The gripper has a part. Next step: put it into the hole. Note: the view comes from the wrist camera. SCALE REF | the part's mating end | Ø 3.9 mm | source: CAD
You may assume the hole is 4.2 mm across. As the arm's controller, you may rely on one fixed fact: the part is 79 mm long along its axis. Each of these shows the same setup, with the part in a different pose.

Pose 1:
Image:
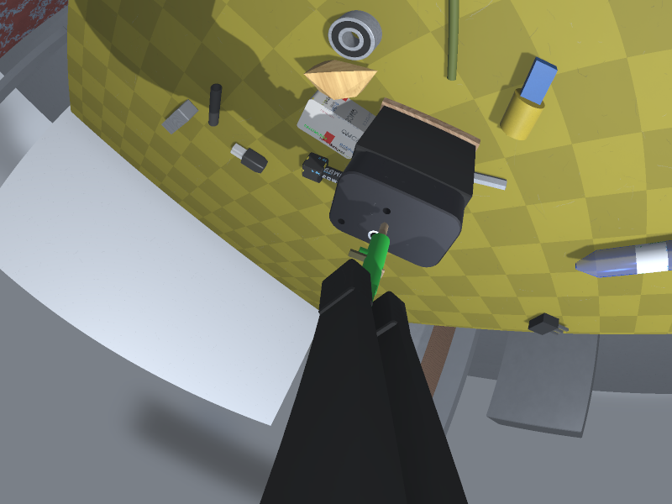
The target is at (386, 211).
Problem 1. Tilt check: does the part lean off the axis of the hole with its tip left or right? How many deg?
Left, 4.6°
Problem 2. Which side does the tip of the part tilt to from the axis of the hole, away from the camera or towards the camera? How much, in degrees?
Away, 1.8°

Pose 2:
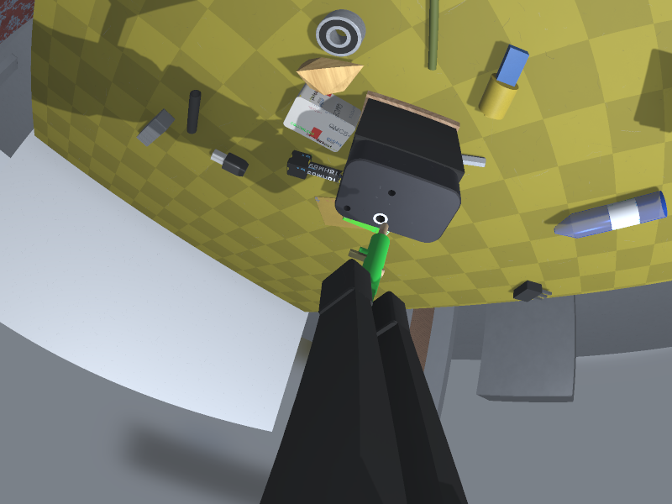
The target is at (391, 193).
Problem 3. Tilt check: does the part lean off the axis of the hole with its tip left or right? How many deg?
Right, 4.4°
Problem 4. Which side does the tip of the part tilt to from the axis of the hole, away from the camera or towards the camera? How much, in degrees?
Away, 0.7°

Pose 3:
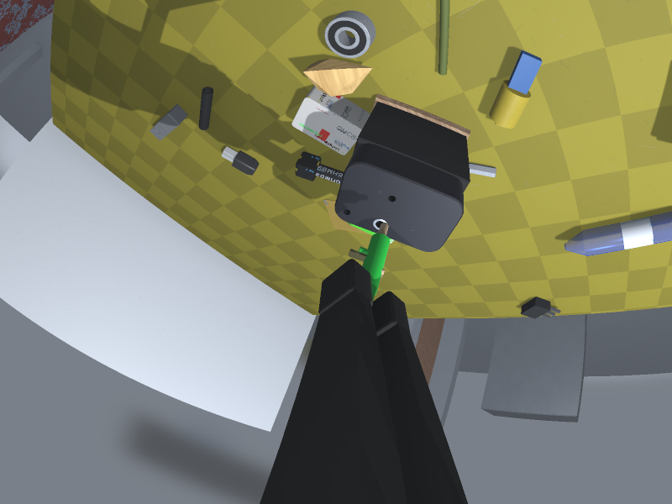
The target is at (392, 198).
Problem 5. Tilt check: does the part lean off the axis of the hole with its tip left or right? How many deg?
0.0°
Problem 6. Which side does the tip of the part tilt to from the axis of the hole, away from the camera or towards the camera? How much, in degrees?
0.0°

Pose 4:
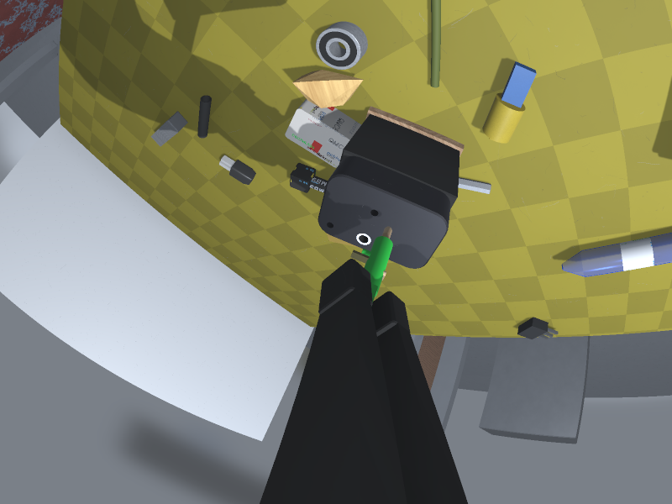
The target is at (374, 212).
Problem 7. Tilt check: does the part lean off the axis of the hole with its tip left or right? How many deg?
0.0°
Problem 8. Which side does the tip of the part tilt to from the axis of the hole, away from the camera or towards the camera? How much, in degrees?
0.0°

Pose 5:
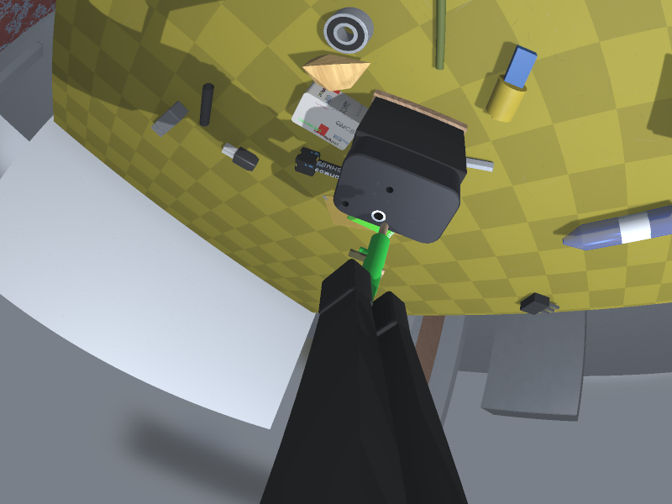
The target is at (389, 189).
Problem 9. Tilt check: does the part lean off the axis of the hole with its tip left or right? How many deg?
0.0°
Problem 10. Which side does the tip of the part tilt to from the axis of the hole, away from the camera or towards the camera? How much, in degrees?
0.0°

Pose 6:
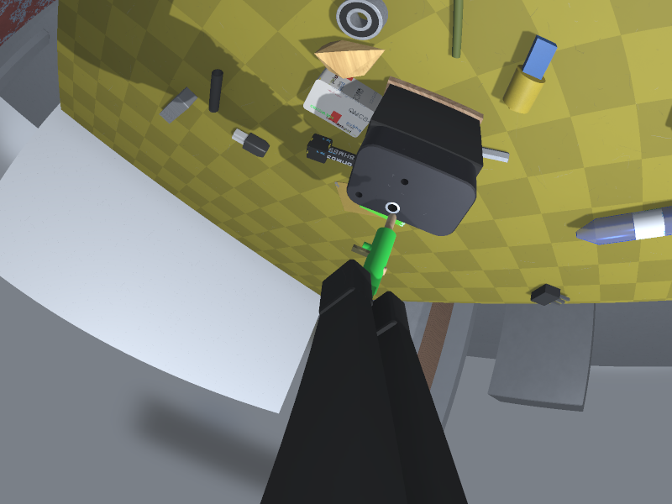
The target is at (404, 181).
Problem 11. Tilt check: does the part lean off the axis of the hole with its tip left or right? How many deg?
Right, 2.5°
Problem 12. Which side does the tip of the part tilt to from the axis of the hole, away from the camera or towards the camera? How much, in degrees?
Towards, 6.8°

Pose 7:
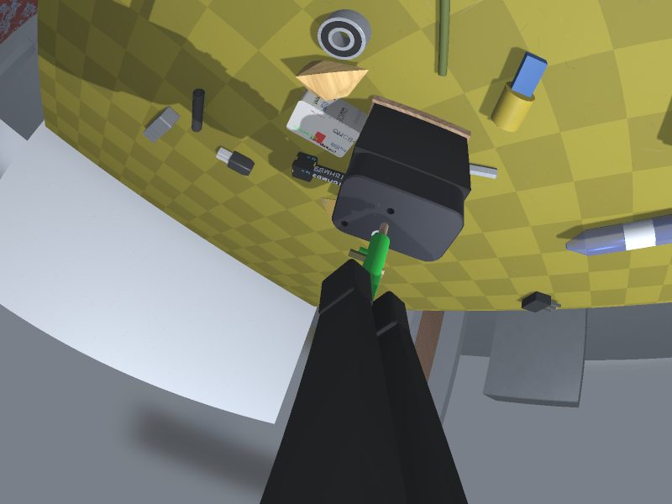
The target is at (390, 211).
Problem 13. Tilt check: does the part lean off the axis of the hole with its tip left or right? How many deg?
Right, 1.1°
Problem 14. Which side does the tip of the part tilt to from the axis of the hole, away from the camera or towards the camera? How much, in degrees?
Away, 2.8°

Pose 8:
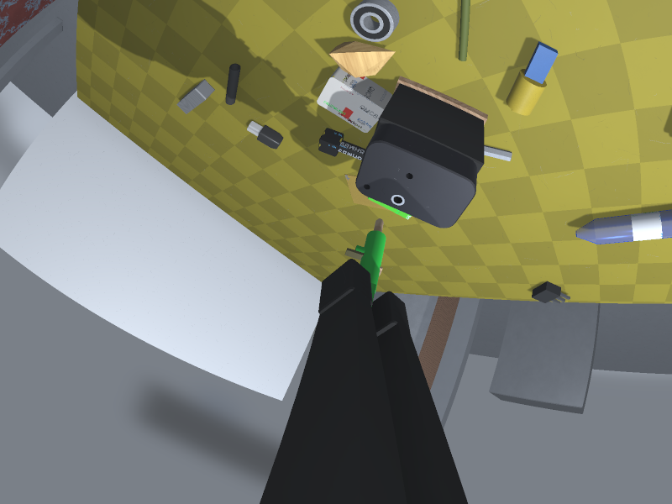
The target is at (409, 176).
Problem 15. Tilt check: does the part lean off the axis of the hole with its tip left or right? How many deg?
Left, 6.7°
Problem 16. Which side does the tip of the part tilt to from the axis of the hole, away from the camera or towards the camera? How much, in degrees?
Away, 3.3°
